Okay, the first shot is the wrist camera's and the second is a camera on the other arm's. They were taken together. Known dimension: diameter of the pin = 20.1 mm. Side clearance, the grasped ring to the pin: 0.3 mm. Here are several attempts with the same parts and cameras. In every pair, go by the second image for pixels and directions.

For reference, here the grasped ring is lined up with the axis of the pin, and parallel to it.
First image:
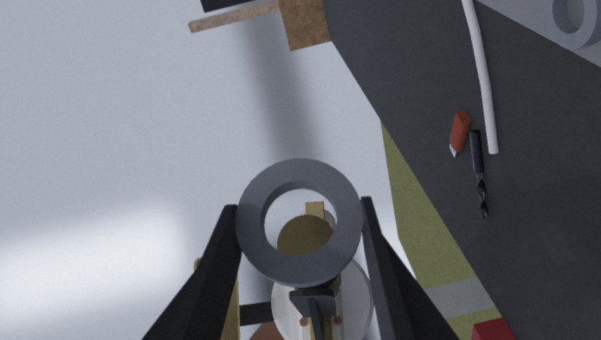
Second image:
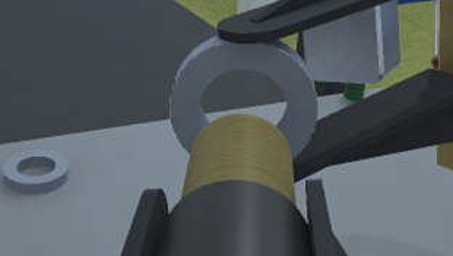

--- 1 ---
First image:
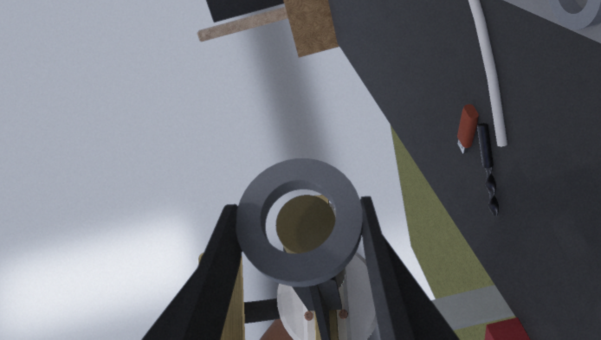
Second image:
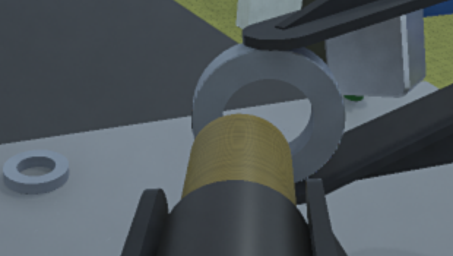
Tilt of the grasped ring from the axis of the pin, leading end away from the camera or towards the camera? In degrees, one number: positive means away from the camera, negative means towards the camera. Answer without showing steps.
+1.7
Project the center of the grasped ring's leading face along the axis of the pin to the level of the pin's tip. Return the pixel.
(269, 160)

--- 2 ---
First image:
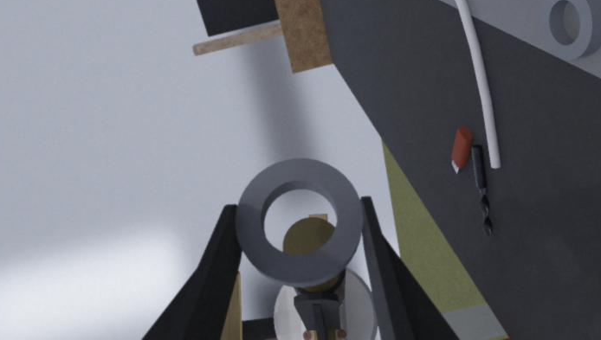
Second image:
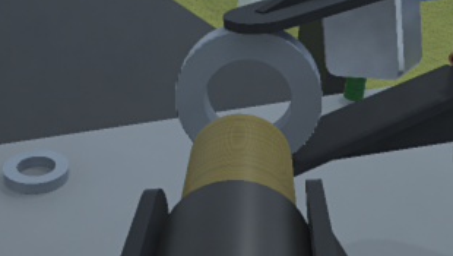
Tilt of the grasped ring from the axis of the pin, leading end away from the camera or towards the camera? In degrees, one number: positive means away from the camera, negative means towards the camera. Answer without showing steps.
-0.4
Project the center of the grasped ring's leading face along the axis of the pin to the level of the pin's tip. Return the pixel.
(246, 152)

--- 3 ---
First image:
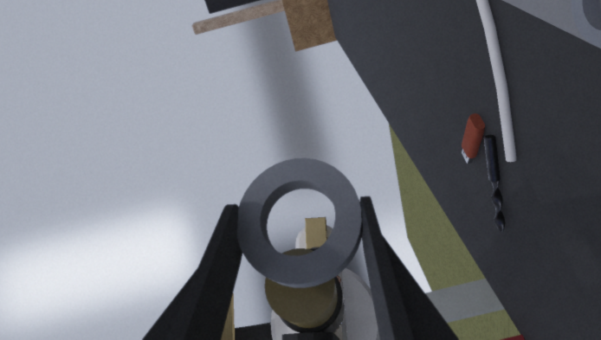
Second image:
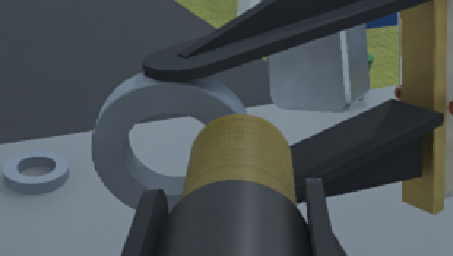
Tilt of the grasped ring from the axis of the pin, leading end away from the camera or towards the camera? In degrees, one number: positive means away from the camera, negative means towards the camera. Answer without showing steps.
+5.9
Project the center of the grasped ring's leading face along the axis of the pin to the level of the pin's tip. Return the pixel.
(166, 174)
